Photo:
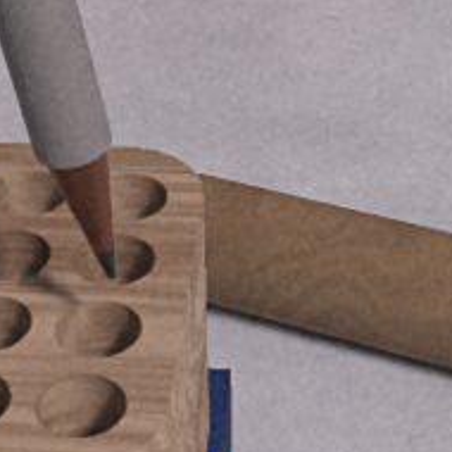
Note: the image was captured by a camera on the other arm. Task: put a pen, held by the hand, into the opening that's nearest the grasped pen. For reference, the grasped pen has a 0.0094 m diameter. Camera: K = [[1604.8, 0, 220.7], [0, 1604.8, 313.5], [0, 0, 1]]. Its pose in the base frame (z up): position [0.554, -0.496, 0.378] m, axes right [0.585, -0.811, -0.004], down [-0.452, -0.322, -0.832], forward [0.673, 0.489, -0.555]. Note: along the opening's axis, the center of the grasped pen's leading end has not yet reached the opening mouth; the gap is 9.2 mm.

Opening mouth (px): (98, 328)
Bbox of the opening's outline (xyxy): [54, 300, 142, 357]
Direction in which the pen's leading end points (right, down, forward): [0.17, 0.72, 0.67]
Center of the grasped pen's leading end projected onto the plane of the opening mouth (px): (115, 332)
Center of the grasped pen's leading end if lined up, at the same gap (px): (93, 273)

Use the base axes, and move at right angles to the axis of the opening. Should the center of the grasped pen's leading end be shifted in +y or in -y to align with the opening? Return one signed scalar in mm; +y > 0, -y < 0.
2.4

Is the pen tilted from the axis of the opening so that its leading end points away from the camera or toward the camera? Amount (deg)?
1° away

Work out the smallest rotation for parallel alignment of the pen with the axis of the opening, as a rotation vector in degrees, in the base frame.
[6, 7, 1]

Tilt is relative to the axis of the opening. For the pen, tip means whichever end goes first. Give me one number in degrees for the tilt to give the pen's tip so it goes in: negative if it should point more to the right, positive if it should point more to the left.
+9°

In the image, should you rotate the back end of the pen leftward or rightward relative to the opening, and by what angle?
Rightward, 9°

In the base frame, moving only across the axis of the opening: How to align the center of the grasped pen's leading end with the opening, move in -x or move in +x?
-x

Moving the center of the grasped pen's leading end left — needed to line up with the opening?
Yes

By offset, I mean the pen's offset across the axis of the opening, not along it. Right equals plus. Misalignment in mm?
2.2 mm

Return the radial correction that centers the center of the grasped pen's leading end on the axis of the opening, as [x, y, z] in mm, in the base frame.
[-0.7, 2.4, 0.1]

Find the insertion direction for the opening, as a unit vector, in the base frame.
[0.10, 0.06, -0.99]
